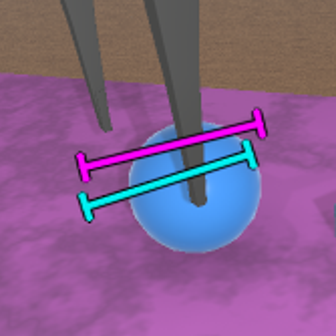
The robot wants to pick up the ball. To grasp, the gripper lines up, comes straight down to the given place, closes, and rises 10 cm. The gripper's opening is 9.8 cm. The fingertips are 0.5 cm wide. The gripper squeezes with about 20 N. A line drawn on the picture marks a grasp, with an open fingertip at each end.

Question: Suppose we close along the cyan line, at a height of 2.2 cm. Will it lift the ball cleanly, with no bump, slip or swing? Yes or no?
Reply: No
